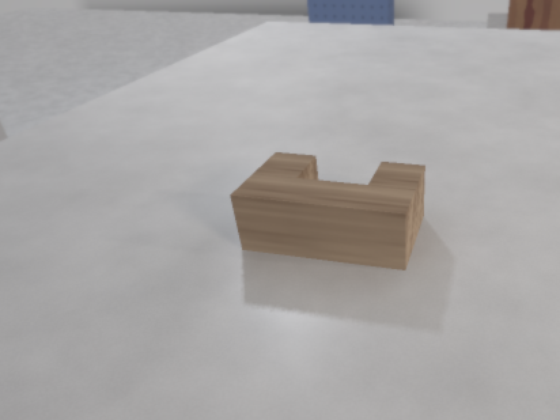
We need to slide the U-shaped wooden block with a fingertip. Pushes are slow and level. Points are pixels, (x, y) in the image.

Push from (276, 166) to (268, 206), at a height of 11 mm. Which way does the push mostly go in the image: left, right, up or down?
down

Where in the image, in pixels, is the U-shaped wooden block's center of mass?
(333, 210)

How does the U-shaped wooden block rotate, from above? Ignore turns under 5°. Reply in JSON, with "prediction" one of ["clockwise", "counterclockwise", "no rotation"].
{"prediction": "counterclockwise"}
